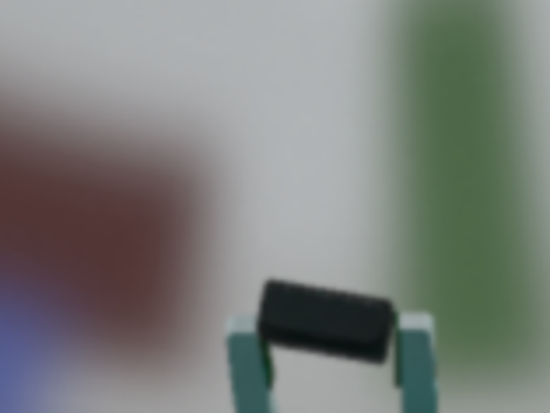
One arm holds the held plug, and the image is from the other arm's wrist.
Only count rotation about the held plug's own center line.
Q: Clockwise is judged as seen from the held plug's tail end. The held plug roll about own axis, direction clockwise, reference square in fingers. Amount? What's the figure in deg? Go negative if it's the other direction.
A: -11
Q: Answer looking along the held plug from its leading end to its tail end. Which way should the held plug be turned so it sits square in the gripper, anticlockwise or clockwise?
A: anticlockwise
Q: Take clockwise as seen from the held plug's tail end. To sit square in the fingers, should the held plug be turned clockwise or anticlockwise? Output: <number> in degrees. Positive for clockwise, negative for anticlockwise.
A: +11
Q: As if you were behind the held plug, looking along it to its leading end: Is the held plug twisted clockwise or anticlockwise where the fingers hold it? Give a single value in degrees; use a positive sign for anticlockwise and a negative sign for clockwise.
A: +11
